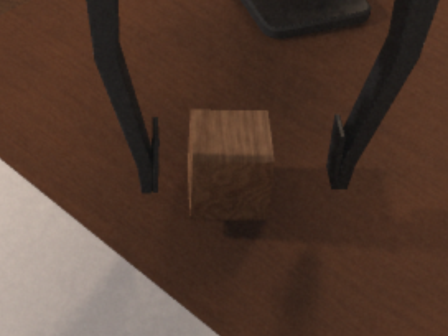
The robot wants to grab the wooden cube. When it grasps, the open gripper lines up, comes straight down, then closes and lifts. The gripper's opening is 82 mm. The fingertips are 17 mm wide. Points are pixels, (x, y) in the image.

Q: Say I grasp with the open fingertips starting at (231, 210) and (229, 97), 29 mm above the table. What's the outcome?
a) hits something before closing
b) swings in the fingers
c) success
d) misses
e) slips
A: c
